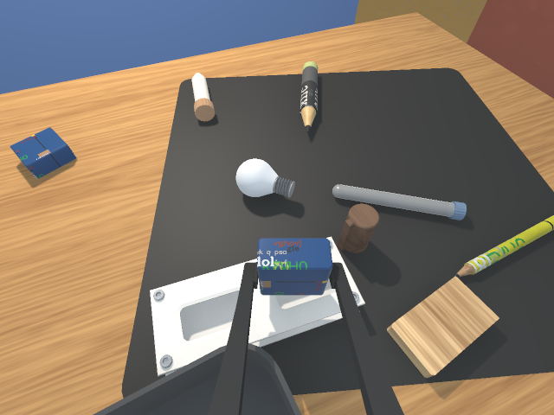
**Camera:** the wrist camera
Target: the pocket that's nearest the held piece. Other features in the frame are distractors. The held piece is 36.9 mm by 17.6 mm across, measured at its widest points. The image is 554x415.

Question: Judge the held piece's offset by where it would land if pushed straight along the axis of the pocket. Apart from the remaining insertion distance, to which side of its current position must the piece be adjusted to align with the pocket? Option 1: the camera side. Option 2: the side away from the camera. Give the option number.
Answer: 2

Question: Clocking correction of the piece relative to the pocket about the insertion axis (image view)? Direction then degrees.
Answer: CCW 18 deg

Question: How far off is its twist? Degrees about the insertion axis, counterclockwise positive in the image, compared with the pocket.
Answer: -18

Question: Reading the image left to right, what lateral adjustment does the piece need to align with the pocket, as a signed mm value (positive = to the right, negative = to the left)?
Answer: +8.5 mm
